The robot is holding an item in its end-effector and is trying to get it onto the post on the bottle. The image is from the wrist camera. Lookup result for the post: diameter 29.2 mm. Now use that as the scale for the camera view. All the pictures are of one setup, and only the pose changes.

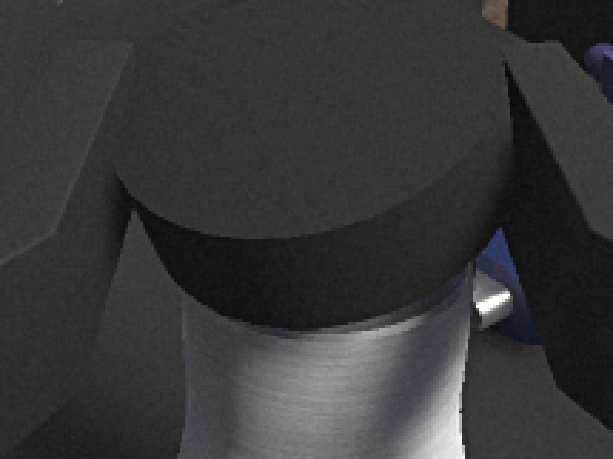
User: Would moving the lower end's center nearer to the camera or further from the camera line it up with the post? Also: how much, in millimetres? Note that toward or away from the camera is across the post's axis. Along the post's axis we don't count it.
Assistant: further, 2.4 mm
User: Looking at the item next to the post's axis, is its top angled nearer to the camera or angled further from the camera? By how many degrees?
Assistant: nearer, 15°
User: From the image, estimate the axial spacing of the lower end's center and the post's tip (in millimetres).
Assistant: 8.7 mm

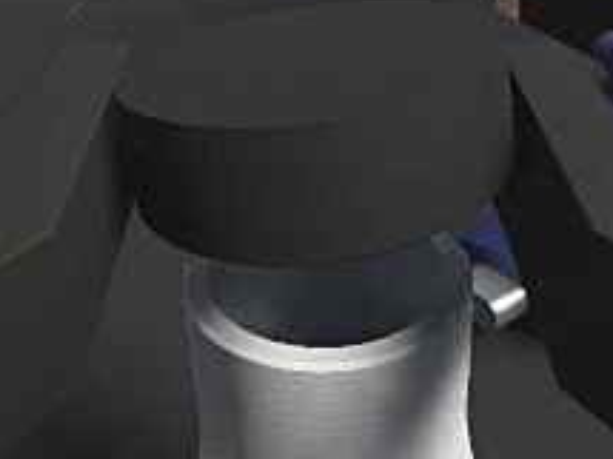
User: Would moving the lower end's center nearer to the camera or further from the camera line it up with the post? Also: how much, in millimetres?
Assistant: further, 3.8 mm
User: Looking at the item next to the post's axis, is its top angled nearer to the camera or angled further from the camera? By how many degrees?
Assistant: further, 5°
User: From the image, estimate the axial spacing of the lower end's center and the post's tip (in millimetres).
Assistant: 14.3 mm

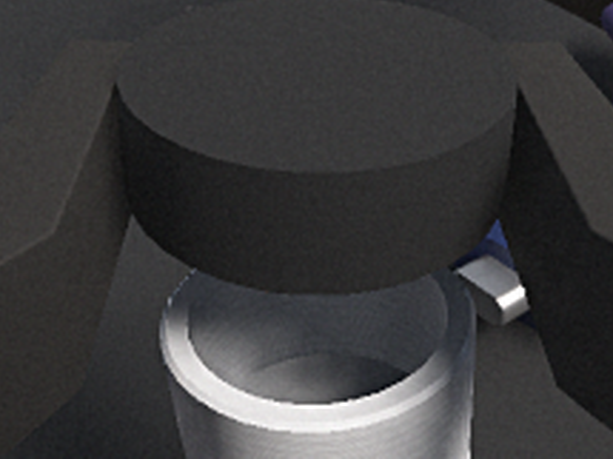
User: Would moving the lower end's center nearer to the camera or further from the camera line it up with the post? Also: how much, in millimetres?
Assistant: nearer, 4.8 mm
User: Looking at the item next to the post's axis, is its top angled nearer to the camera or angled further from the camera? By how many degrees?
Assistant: 0°
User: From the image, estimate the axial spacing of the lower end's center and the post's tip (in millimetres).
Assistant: 12.5 mm

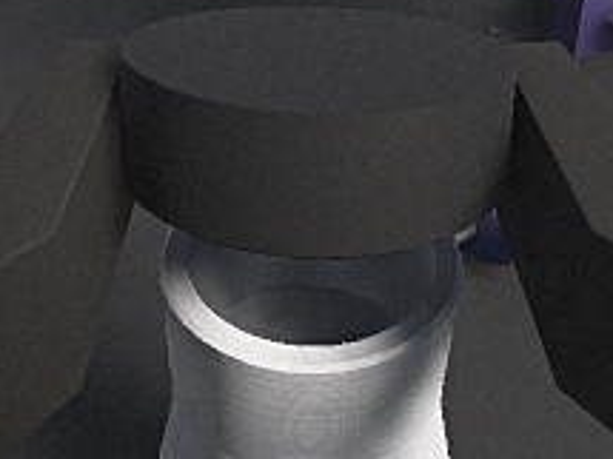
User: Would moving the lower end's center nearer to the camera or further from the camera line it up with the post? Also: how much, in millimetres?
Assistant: nearer, 0.1 mm
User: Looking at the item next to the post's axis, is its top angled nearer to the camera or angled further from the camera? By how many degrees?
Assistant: further, 16°
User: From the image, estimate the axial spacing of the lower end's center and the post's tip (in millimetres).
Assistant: 10.7 mm

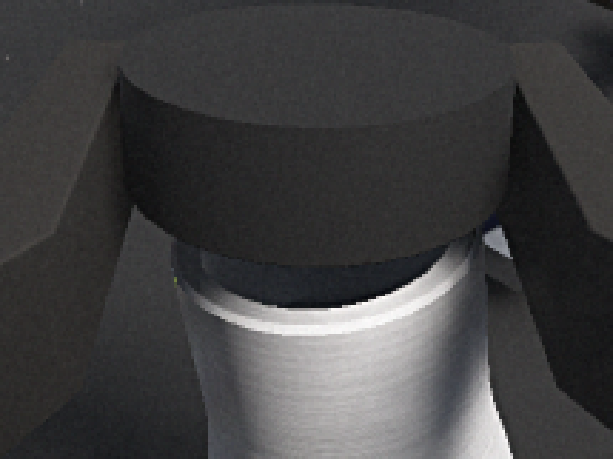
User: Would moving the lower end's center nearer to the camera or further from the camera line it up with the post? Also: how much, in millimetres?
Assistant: further, 0.2 mm
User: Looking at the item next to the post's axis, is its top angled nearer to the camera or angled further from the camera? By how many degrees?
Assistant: further, 5°
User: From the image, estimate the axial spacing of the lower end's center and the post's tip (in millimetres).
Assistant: 6.5 mm
